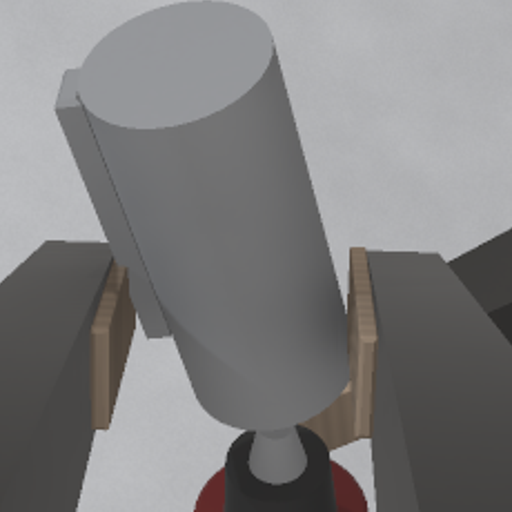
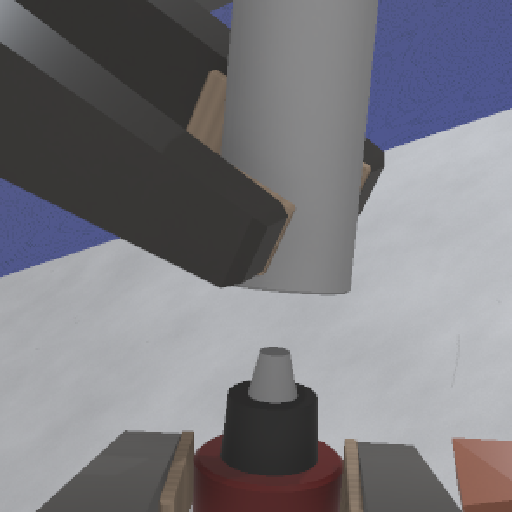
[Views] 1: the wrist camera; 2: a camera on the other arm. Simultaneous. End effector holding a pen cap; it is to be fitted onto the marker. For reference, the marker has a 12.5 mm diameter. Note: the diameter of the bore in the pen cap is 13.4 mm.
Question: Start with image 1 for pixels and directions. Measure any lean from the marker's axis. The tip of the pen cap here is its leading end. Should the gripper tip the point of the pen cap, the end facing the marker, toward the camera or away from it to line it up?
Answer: Toward the camera

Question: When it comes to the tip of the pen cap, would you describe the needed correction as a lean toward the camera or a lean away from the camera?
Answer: Toward

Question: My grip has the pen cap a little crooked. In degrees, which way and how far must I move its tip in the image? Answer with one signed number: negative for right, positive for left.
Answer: 10°

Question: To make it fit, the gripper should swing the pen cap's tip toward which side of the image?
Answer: Left

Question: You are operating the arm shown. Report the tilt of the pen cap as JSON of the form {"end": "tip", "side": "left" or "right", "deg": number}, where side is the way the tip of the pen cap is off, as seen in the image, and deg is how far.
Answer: {"end": "tip", "side": "right", "deg": 10}
